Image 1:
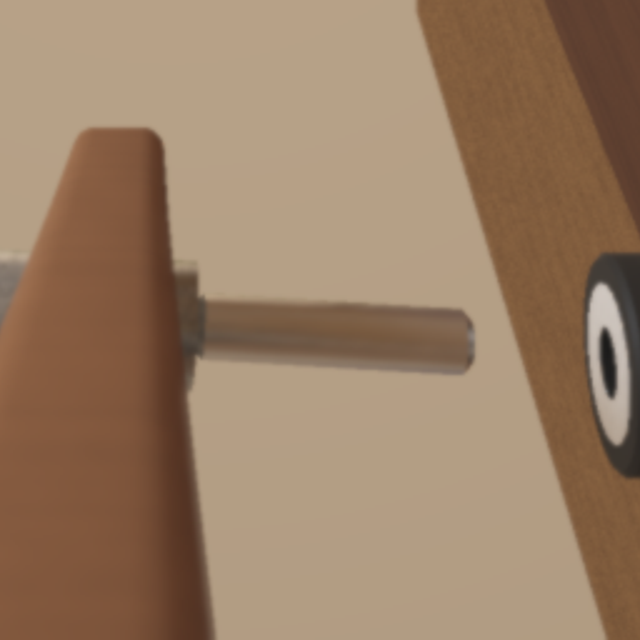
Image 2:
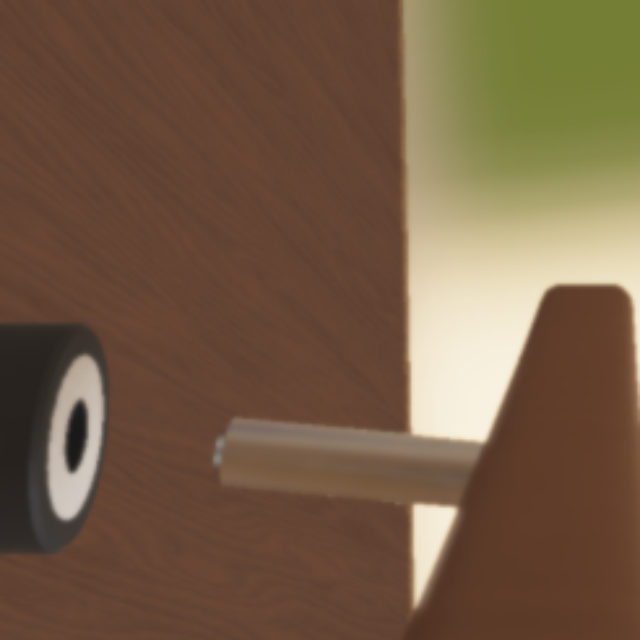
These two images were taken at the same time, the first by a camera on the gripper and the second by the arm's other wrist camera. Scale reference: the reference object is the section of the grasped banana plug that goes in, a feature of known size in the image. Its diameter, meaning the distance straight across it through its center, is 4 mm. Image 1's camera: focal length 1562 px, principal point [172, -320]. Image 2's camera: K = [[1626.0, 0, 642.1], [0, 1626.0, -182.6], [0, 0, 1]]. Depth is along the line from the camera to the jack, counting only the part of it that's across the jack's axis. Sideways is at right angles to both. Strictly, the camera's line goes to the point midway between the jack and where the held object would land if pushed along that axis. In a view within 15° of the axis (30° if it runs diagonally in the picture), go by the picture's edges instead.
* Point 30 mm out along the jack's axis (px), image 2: [559, 436]
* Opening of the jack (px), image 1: [608, 362]
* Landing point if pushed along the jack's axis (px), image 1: [606, 342]
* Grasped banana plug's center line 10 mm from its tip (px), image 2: [379, 465]
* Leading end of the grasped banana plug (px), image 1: [470, 342]
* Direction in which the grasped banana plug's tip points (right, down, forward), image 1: [1.00, 0.08, 0.04]
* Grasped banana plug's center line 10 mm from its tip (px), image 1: [317, 333]
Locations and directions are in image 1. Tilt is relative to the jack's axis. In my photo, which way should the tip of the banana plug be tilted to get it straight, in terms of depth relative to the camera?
Toward the camera
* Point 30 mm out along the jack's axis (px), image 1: [143, 361]
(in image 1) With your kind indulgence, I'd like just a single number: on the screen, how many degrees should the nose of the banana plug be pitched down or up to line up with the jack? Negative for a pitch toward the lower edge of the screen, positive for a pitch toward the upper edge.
+3°
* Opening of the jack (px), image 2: [76, 435]
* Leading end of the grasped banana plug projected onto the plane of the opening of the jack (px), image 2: [78, 450]
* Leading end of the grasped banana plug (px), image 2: [220, 450]
